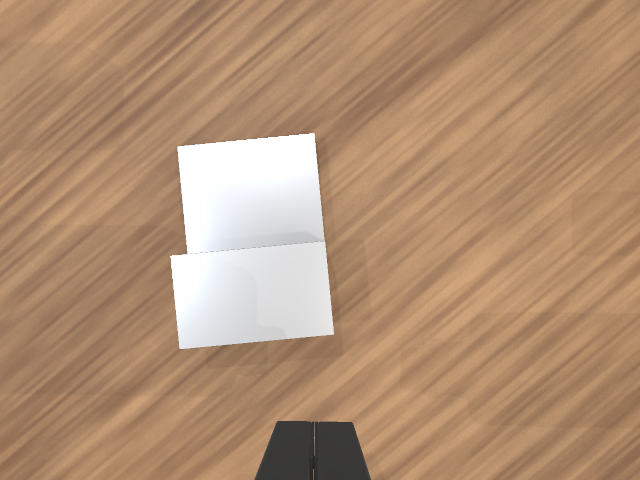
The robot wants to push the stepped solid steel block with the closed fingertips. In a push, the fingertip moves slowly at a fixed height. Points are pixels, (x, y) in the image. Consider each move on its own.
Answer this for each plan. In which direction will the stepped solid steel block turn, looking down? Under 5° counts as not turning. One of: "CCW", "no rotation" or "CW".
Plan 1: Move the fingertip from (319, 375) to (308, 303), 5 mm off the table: CCW
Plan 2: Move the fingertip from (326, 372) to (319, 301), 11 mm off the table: CCW
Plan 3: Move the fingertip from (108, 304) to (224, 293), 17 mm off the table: CCW
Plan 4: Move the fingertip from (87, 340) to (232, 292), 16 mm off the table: CCW
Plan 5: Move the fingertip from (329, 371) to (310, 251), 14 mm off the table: CCW
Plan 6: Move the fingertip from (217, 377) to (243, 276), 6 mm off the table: CW
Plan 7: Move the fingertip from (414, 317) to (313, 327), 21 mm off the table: CW
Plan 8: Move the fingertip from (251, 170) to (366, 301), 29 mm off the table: CW
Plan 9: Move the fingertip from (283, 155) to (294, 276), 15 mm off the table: CW
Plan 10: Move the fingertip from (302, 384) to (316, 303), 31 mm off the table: CCW
